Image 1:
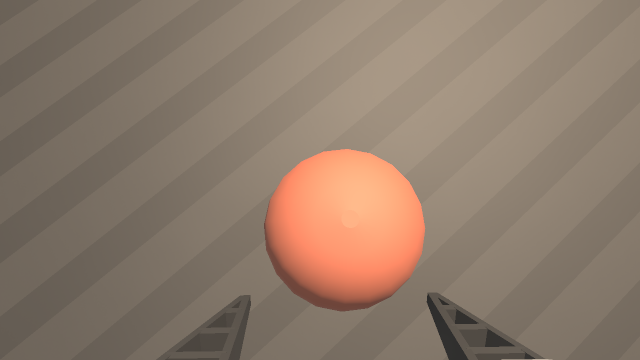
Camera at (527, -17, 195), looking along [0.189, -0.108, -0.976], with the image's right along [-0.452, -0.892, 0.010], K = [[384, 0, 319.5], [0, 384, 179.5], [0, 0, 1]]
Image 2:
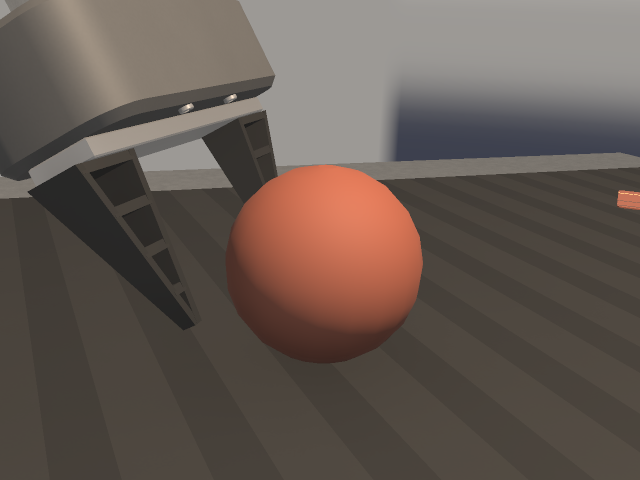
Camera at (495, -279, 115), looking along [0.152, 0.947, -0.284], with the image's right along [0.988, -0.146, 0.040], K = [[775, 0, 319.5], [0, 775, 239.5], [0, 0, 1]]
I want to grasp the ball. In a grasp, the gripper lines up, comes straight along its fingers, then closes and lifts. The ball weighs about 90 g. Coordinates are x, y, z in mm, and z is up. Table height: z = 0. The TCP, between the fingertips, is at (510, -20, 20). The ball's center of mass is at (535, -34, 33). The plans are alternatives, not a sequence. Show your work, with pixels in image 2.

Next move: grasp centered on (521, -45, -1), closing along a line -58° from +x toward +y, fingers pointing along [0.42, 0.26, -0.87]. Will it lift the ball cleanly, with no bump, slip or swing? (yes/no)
Open fingertips: (218, 330) and (361, 415)
Their height above the table: -1 mm
Way in: a finger hits the table at (207, 329).
Answer: no

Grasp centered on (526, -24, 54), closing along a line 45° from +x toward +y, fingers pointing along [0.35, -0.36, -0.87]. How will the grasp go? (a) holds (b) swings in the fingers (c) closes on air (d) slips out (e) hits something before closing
Open fingertips: (213, 216) and (357, 179)
Their height above the table: 54 mm
Way in: clear.
The fingers overlap it by 8 mm from their tips.
They meet a corner or a slope.
That's too steep for friction to hold.
Answer: d
